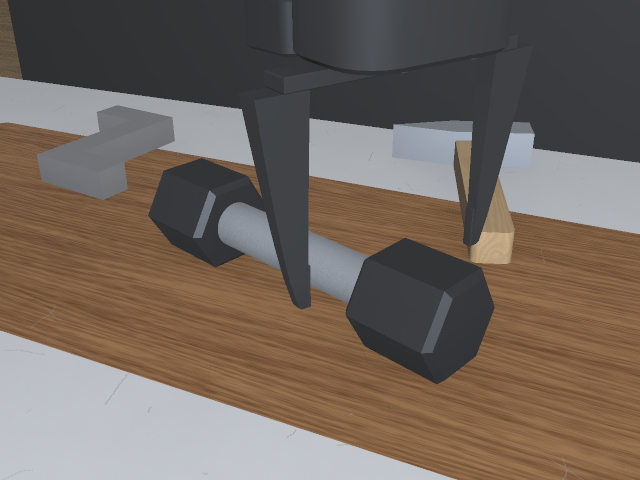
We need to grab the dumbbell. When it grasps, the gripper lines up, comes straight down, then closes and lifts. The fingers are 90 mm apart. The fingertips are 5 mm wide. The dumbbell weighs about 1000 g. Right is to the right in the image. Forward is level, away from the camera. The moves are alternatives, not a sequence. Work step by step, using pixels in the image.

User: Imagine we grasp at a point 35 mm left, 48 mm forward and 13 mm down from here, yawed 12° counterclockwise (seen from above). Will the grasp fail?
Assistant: Open fingertips: [247, 281] and [370, 219]
Their height above the table: 21 mm
Way in: clear.
The fingers overlap it by 14 mm from their tips.
Width at the pads: 23 mm
Once gripped, the pads press on it head-on.
Weight: about 1000 g
Center of mass: [301, 254], 2 mm horizontally from the middle of where it's gripped
The pads can hold that.
Answer: No

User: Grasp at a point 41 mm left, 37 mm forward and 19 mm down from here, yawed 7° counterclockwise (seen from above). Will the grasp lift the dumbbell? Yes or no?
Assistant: Open fingertips: [228, 301] and [365, 240]
Their height above the table: 15 mm
Way in: clear.
The fingers overlap it by 20 mm from their tips.
Width at the pads: 23 mm
Once gripped, the pads press on it head-on.
Weight: about 1000 g
Center of mass: [301, 254], 1 mm horizontally from the middle of where it's gripped
The pads can hold that.
Answer: Yes
